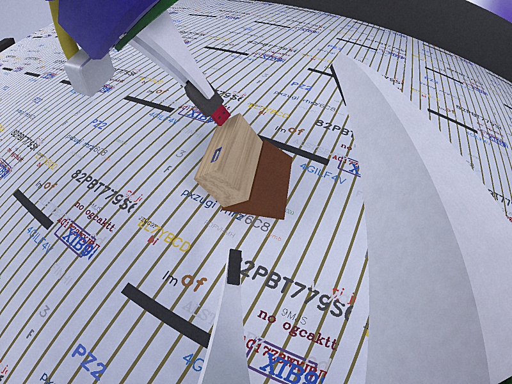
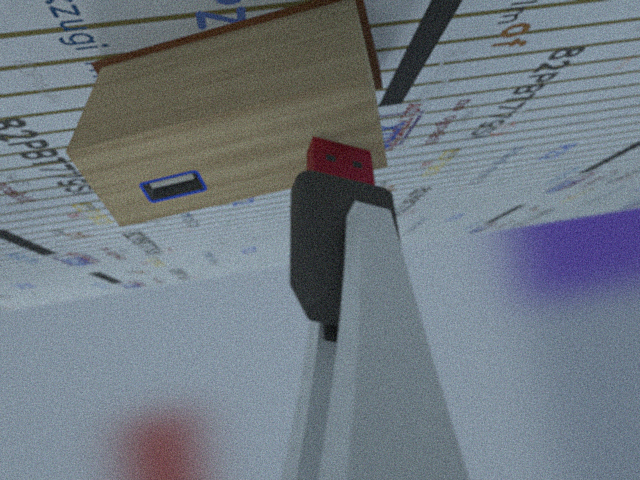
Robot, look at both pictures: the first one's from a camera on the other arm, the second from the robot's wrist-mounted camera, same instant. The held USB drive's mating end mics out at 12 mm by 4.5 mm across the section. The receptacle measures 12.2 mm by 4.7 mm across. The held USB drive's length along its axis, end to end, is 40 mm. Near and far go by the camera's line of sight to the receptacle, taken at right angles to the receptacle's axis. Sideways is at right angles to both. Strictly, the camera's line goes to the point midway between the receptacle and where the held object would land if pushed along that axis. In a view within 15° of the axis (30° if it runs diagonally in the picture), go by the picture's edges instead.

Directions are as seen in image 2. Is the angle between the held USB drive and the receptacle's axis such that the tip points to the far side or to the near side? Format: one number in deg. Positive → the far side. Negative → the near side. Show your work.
If it were straight, the held USB drive would be seen about 38° from end-on
It's seen about 38° from end-on
Its back end leans 38 - 38 = 0°
So: 0

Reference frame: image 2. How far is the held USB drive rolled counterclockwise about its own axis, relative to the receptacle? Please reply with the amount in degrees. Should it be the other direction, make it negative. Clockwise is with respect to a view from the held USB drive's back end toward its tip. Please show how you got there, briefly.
Across its tip, its midline runs from [309, 144] to [367, 158]
Matched to the receptacle, that would run from [309, 158] to [368, 144]
So it's rolled about 34° clockwise
So: -34

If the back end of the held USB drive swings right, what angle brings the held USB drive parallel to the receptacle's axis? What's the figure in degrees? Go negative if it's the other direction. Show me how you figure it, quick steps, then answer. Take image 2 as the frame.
Tip at [338, 151]
10 mm back along its center line: [341, 185]
If it were straight, that would be at [341, 185]
The difference has a component of 0.0 px right
At about 5.39 px/mm, that's 0.0 / 5.39 = 0.0 mm
Its back end leans asin(0.0 / 10) = 0° that way
So: 0

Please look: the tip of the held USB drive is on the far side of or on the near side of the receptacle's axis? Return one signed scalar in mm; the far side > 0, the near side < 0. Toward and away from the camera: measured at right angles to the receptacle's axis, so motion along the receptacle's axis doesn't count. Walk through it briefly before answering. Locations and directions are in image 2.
Image 2: tip at [338, 151], receptacle at [173, 186]
Image 1: tip at [224, 120], receptacle at [216, 154]
Let g be the gap along the axis, d the offset away from image 2's camera, and s the offset to the right in image 2
s ≈ 32.7 mm
In image 2 it looks -13.7 mm out along the axis: 0.68 g + 0.72 d - 0.14 s = -13.7
In image 1 it looks 14.8 mm out along the axis: 0.92 g - 0.36 d + 0.18 s = 14.8
Solving: g = 3.5 mm, d = -15.9 mm
So: -15.9
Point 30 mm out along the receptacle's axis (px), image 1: [186, 122]
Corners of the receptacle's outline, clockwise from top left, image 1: [216, 149], [221, 147], [216, 159], [211, 162]
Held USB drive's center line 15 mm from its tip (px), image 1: [212, 106]
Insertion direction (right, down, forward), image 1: [0.55, 0.61, 0.57]
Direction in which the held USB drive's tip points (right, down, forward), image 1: [0.55, 0.61, 0.57]
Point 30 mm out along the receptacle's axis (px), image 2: [149, 298]
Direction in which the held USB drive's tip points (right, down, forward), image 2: [-0.03, -0.73, 0.68]
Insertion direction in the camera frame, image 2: [-0.03, -0.73, 0.68]
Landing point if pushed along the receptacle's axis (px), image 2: [337, 140]
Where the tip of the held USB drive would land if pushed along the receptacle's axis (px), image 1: [227, 123]
